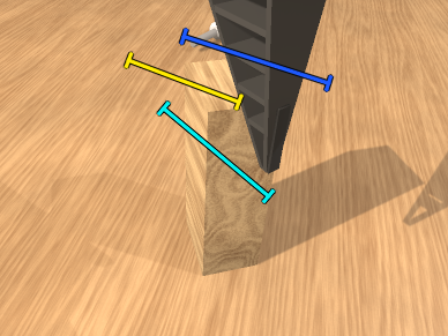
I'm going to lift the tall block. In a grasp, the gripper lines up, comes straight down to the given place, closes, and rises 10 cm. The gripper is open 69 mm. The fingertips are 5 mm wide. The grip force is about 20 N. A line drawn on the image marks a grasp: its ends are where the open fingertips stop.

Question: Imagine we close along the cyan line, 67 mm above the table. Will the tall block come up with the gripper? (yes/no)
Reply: yes
